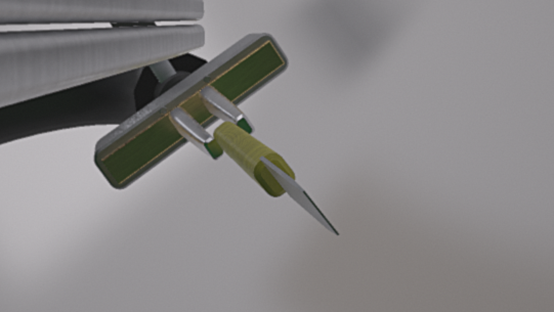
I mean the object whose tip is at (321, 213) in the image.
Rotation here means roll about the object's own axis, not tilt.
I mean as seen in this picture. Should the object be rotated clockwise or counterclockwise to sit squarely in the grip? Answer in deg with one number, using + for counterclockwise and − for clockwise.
-4

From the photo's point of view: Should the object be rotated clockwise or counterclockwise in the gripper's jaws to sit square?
clockwise

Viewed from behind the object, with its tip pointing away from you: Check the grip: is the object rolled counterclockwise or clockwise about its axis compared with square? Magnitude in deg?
clockwise, 4 degrees

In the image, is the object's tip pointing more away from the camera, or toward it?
toward
